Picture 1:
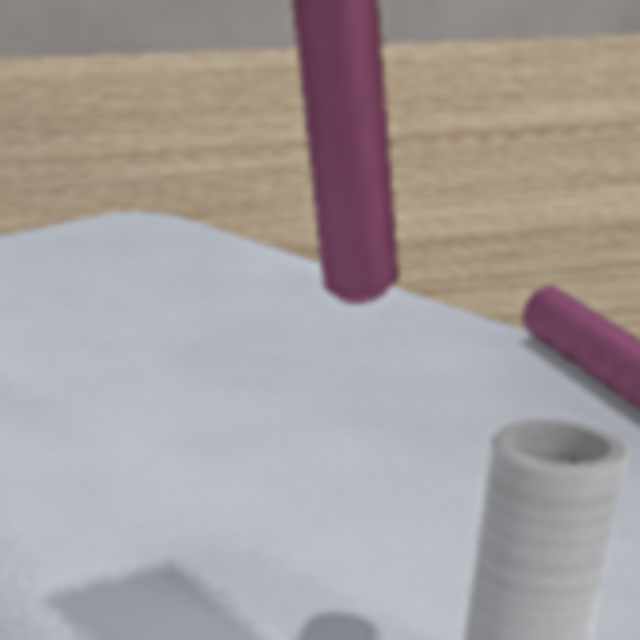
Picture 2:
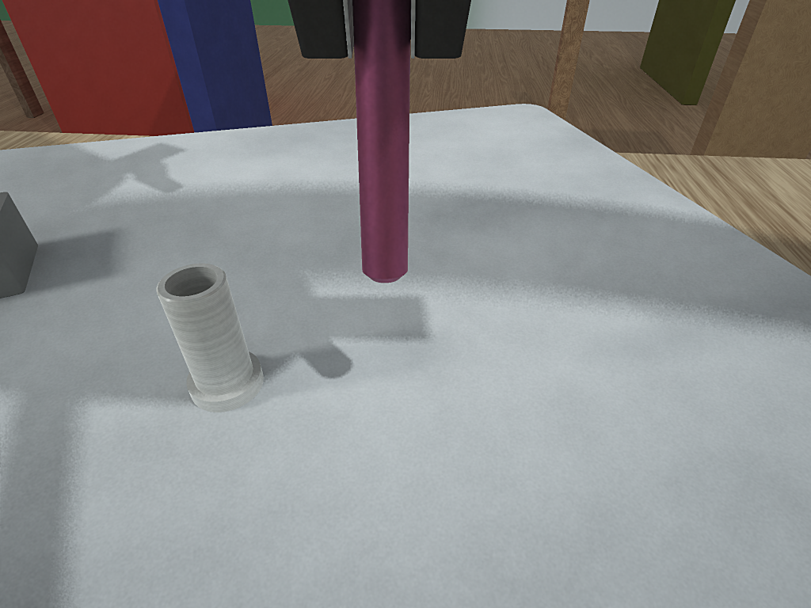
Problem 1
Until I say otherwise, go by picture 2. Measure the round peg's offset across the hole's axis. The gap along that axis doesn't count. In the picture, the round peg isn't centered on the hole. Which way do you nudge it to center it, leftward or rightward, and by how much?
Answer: Leftward, 40.7 mm
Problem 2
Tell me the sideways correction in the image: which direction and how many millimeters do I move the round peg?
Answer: Left, 40.7 mm
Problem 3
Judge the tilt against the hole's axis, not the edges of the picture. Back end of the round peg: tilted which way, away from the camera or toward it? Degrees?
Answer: Away from the camera, 11°
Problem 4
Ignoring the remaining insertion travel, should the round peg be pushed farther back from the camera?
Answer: Yes.
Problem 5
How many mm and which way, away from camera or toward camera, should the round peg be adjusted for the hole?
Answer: 15.4 mm away from the camera.
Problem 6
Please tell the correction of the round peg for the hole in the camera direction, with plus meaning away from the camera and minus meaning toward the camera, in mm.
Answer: +15.4 mm
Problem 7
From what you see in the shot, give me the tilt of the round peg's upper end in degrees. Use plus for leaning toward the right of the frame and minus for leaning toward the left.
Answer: 4°
